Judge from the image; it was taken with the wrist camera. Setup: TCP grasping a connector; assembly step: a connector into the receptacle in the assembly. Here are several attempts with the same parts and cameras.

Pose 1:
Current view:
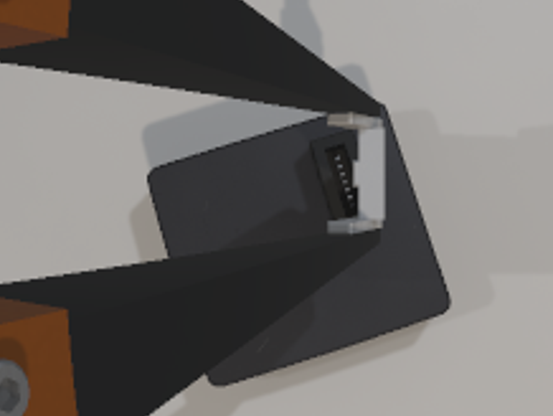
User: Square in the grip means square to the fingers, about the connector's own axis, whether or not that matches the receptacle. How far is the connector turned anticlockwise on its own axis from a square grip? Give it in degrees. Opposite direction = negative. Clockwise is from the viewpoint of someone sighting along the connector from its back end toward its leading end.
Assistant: 0
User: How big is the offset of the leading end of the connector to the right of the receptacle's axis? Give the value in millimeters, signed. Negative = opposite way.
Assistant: 4.7
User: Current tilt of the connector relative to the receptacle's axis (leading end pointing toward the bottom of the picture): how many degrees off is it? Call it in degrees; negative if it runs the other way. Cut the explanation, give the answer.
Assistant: -9
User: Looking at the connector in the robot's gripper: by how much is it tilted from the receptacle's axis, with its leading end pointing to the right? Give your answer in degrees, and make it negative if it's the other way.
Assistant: 3
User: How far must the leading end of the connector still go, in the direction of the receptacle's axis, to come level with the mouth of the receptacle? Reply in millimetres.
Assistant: Unclear when looking along the axis: probably 1 to 19 mm. A look from the side would settle it.

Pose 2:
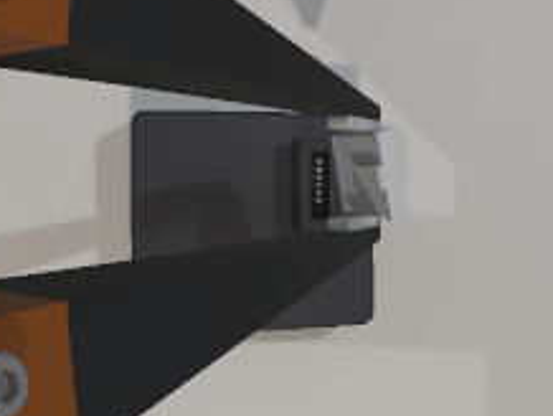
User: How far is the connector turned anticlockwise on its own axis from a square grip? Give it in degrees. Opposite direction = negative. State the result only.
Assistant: 13
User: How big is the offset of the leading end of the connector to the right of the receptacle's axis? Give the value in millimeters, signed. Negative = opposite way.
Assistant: 0.4
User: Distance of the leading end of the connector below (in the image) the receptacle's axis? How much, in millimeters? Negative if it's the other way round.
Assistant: -3.6
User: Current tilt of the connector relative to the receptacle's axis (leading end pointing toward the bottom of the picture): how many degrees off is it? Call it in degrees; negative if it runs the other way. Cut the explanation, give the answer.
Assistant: -1
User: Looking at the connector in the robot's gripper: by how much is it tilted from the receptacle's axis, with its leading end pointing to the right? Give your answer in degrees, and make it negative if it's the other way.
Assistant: -21
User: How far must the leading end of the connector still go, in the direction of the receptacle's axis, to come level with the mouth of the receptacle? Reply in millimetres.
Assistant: Unclear when looking along the axis: probably 12 to 30 mm. A look from the side would settle it.

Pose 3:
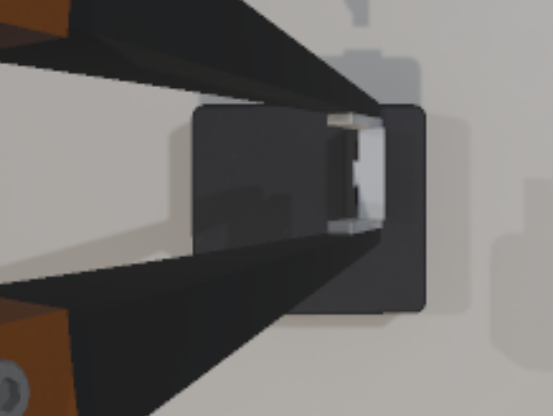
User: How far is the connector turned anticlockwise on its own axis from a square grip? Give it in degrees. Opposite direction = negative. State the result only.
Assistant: 0
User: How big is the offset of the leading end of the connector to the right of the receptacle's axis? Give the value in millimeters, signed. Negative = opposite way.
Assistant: 0.0
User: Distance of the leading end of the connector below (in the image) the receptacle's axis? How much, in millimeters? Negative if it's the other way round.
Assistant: 0.0
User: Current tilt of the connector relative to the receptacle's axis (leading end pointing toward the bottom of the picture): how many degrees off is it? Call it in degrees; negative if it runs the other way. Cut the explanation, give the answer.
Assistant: 0
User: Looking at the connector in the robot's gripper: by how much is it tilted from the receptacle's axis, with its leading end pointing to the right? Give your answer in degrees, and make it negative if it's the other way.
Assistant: 0
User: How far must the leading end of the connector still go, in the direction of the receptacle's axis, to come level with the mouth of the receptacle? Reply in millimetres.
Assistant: Unclear when looking along the axis: probably 13 to 32 mm. A look from the side would settle it.
